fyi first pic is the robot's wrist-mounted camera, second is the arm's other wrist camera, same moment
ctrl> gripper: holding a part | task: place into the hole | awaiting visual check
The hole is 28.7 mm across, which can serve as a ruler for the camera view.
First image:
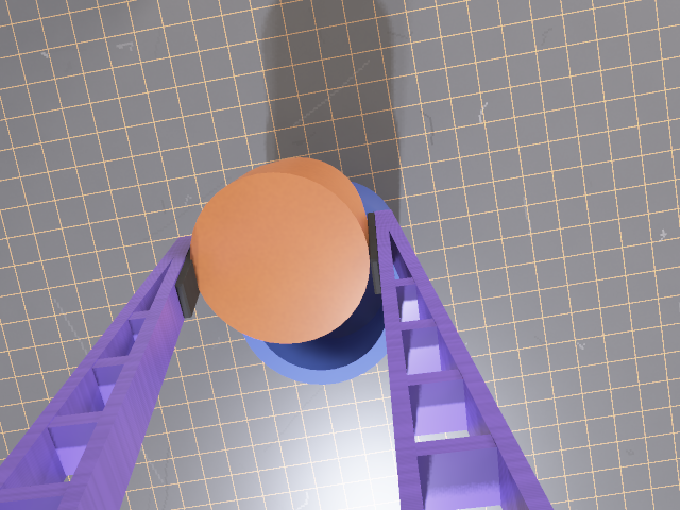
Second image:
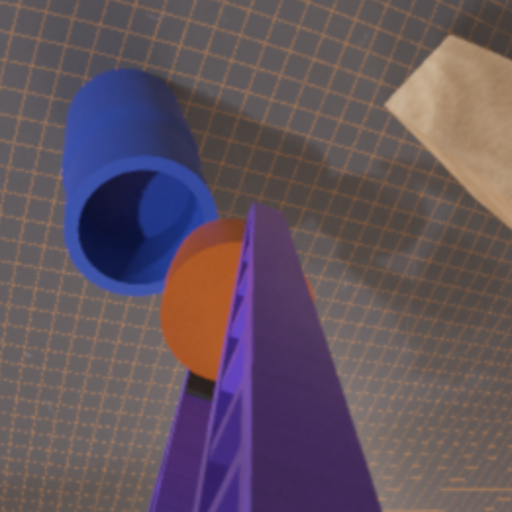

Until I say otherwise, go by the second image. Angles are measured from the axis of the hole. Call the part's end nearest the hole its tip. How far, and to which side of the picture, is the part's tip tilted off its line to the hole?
4° to the right
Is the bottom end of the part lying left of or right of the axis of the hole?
right
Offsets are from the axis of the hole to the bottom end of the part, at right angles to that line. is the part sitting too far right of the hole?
yes
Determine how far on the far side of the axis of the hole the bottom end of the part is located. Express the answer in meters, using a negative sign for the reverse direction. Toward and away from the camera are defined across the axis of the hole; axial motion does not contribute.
0.0105
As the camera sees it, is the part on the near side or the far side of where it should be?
the far side
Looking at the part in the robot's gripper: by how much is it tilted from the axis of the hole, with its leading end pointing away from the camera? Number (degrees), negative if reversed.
10
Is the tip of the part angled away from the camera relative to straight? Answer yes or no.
yes
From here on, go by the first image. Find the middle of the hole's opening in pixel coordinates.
(319, 303)
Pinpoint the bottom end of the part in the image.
(302, 219)
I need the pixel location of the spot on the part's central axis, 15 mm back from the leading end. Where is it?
(288, 244)
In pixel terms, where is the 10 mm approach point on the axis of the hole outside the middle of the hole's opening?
(316, 316)
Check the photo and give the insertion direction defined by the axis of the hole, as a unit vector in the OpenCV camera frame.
[0.03, -0.17, 0.98]
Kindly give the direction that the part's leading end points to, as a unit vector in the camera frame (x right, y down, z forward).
[0.11, -0.33, 0.94]
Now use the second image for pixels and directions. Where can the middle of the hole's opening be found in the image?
(141, 229)
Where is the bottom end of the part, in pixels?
(228, 270)
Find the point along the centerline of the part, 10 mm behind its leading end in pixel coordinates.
(232, 288)
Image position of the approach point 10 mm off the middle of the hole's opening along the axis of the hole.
(145, 250)
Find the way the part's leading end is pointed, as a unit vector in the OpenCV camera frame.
[-0.16, -0.41, 0.90]
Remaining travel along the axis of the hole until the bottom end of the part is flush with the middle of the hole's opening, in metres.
0.0101 m
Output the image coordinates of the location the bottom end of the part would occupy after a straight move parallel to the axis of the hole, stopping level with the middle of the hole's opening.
(219, 249)
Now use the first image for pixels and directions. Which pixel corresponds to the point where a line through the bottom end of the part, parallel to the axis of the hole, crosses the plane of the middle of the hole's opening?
(306, 212)
